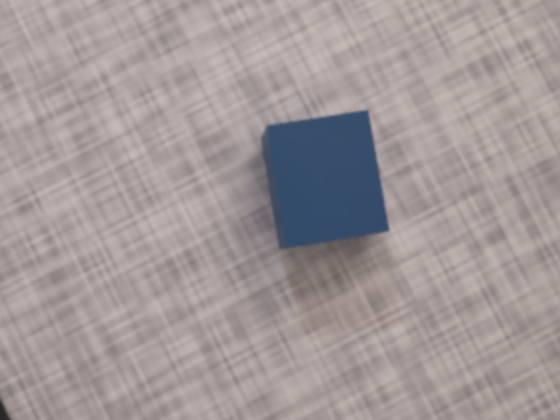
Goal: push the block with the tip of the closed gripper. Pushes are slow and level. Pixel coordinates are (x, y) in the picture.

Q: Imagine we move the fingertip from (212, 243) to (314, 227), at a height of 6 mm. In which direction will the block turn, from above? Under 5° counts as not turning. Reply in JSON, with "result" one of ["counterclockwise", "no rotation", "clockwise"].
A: {"result": "counterclockwise"}
